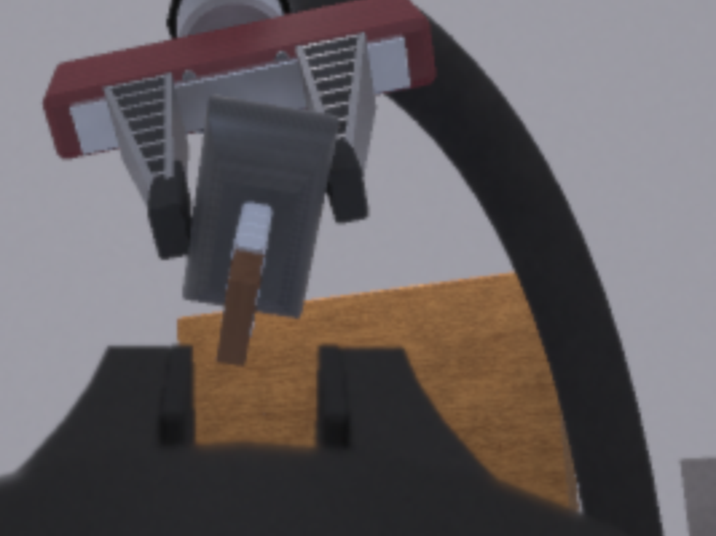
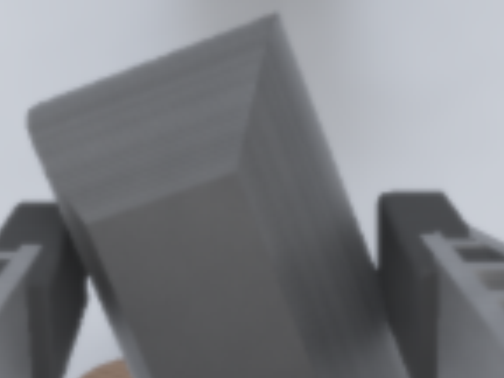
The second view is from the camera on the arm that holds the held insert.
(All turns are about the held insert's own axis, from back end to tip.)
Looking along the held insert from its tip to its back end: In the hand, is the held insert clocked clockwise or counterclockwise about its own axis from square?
clockwise
